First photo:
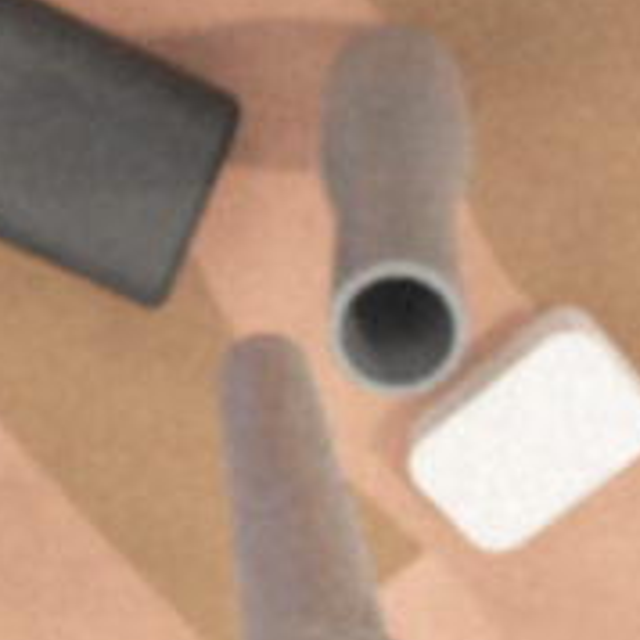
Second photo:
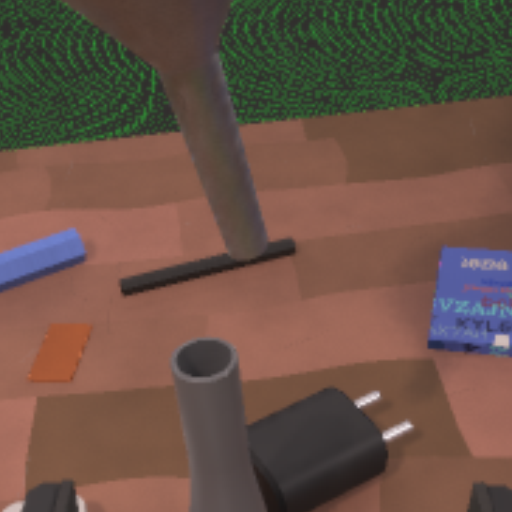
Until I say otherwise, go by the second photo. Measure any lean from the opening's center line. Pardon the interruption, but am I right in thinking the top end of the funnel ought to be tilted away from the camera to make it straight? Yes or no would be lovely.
Yes

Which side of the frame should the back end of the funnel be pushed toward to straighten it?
Right

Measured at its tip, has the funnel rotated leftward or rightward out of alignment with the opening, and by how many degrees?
Rightward, 10°

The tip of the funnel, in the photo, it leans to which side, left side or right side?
right

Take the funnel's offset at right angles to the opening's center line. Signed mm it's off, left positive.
-14.0 mm

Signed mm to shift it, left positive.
14.0 mm

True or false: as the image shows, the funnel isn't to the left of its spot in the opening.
True

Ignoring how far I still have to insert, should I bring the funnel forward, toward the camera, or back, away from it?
I should bring it forward.

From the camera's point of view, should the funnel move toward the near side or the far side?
Toward the near side.

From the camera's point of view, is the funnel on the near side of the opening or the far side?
The far side.
